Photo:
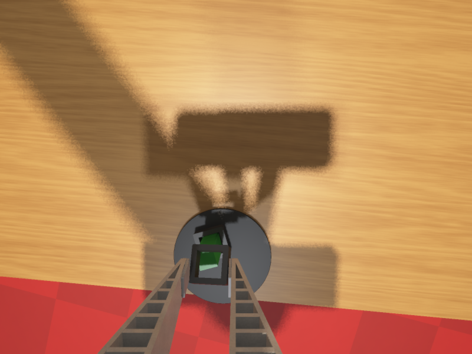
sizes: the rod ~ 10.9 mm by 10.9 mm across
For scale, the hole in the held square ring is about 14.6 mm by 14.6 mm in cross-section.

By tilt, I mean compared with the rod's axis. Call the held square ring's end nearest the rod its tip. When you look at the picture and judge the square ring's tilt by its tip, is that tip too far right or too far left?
The tip is too far right.
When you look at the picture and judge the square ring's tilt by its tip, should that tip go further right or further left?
The tip should go further left.
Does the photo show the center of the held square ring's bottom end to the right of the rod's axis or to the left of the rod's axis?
Right
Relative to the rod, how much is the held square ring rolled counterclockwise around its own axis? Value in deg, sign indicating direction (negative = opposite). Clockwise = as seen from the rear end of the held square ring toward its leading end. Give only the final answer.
-16
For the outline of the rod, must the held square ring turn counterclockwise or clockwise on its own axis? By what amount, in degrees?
Counterclockwise, 16 degrees
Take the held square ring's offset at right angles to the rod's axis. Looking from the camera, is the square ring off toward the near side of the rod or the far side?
Near side
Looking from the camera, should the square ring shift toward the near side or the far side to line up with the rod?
Far side
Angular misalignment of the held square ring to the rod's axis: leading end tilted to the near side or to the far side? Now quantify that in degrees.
Far side, 23 degrees
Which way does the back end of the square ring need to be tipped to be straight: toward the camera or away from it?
The back end needs to be tipped away from the camera.
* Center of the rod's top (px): (206, 260)
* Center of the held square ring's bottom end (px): (212, 265)
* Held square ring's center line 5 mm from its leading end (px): (209, 264)
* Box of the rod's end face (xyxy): [194, 249, 217, 270]
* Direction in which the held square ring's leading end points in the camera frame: [0.19, 0.35, 0.92]
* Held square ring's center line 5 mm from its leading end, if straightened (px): (211, 268)
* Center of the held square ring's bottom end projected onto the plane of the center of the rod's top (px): (213, 259)
